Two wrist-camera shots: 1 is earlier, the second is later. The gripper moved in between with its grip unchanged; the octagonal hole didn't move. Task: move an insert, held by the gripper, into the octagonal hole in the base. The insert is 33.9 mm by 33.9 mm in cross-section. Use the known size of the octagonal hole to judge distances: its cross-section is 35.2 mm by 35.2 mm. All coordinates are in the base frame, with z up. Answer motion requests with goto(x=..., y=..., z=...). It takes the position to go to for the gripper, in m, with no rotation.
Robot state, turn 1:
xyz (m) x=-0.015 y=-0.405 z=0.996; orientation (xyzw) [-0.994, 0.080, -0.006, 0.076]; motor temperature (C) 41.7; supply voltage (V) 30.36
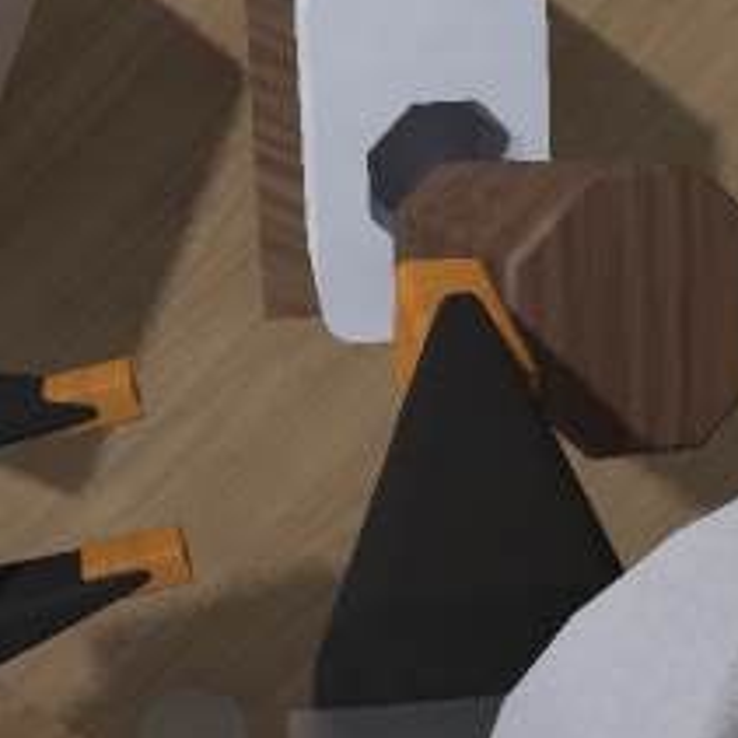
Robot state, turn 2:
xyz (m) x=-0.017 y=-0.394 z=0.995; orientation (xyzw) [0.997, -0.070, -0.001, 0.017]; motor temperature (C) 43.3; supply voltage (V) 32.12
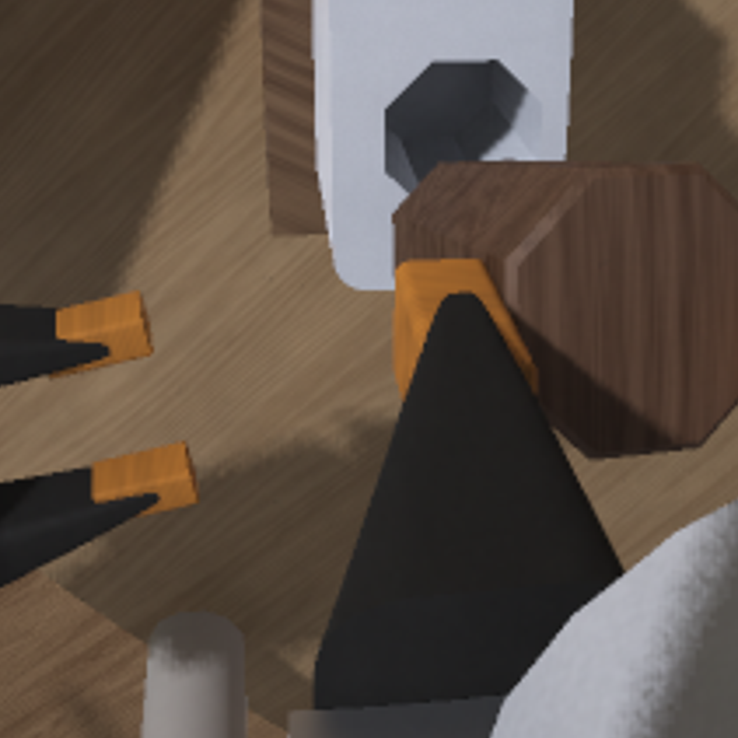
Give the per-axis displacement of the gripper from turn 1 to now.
x=-0.002 y=0.011 z=-0.001
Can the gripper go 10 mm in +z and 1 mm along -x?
goto(x=-0.018, y=-0.394, z=1.005)
